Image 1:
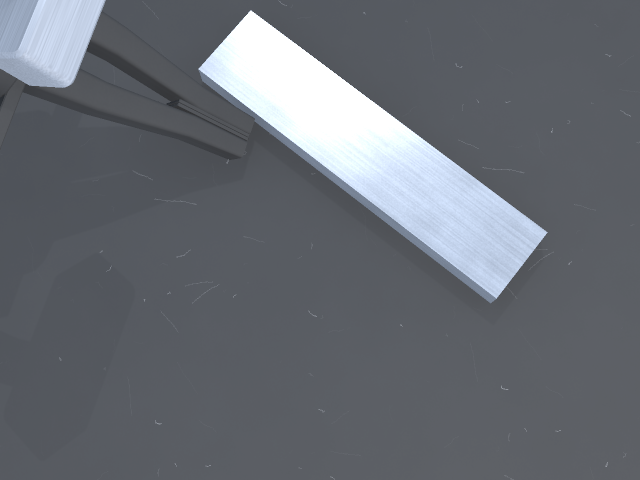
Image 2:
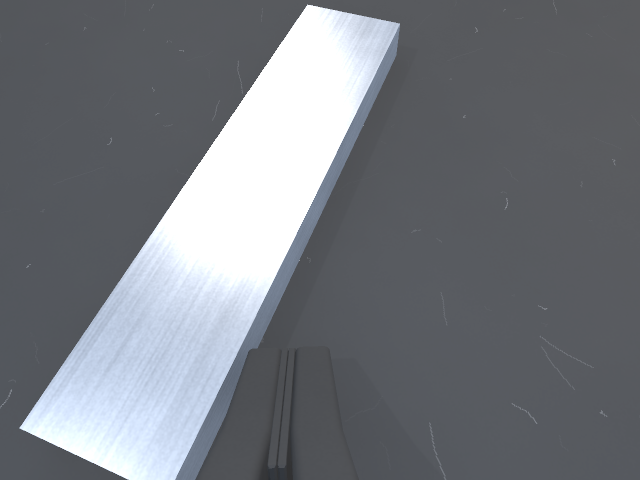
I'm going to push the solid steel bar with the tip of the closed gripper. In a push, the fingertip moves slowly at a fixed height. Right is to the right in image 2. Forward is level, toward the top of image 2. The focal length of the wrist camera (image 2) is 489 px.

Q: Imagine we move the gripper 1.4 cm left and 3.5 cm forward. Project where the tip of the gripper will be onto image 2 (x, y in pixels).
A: [248, 258]

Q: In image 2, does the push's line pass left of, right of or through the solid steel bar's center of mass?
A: Left of it

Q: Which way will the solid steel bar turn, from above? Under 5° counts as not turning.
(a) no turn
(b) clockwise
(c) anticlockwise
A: b
